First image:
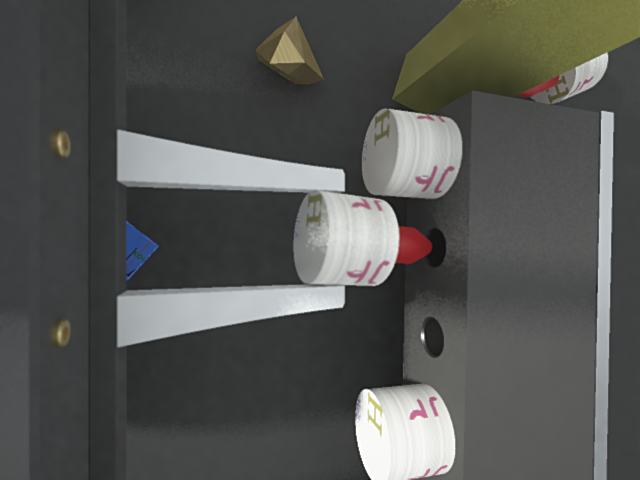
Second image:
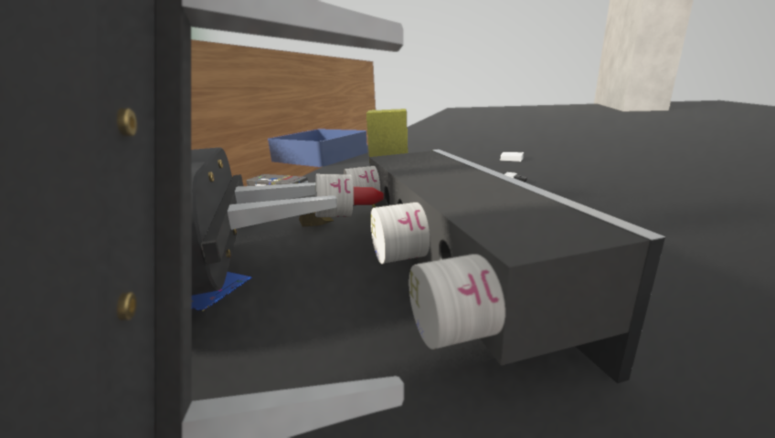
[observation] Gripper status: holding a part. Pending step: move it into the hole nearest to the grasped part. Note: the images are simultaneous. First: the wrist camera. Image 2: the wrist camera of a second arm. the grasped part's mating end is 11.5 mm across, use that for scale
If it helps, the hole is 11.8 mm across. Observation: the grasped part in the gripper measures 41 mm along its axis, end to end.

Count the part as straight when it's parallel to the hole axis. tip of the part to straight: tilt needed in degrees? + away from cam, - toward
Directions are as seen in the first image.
-7°
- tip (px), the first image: [426, 247]
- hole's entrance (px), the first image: [434, 247]
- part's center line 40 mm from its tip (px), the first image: [313, 237]
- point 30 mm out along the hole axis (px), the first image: [348, 245]
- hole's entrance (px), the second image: [386, 195]
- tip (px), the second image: [382, 196]
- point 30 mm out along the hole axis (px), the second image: [339, 201]
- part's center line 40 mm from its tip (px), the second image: [318, 195]
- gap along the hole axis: 2.7 mm
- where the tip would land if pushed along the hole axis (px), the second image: [386, 195]
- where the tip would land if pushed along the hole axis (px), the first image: [434, 247]
